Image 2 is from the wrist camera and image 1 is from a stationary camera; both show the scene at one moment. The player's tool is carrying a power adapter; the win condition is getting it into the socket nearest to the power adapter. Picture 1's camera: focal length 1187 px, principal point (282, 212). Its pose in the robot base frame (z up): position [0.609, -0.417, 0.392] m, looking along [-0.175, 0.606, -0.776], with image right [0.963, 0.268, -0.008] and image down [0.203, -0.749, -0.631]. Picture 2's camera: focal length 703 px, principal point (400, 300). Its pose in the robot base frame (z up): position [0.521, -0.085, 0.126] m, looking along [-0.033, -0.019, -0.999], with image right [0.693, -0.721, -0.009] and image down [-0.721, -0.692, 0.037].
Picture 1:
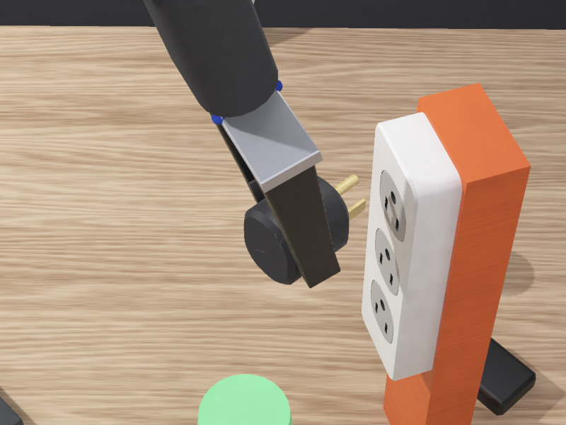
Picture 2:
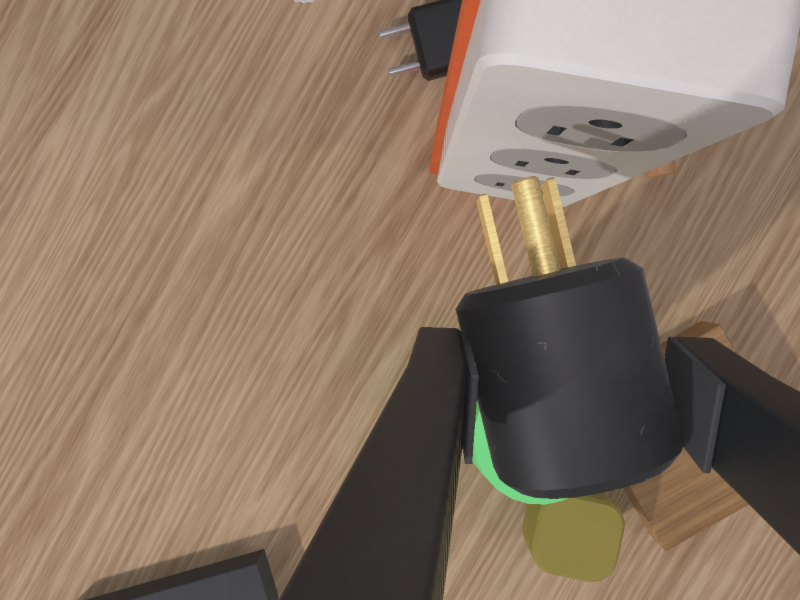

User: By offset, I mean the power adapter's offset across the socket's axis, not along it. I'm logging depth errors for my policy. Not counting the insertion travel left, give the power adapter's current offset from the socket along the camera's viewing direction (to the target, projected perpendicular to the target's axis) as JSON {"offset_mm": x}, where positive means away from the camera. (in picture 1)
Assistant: {"offset_mm": 5.1}
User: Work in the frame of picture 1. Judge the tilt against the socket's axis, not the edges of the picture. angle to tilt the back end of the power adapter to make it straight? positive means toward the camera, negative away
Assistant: -15°
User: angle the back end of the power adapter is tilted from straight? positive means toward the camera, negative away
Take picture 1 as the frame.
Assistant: +15°
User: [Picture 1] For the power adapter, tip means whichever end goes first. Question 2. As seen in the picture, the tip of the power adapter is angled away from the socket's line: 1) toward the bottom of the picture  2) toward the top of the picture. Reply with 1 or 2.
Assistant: 2
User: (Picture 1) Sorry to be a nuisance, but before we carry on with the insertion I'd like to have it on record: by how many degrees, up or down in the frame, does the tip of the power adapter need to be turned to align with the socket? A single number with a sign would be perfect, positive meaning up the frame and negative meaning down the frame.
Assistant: -18°
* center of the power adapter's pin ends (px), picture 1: (355, 187)
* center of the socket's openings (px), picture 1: (392, 206)
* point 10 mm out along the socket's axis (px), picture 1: (370, 212)
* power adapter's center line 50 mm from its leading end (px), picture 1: (268, 247)
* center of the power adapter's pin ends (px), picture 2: (518, 183)
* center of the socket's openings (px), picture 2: (596, 131)
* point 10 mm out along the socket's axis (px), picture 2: (586, 185)
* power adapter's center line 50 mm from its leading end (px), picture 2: (582, 453)
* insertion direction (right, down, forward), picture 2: [0.17, -0.98, -0.04]
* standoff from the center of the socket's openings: 12.4 mm
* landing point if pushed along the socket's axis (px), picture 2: (530, 115)
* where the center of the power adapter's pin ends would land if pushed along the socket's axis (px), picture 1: (382, 180)
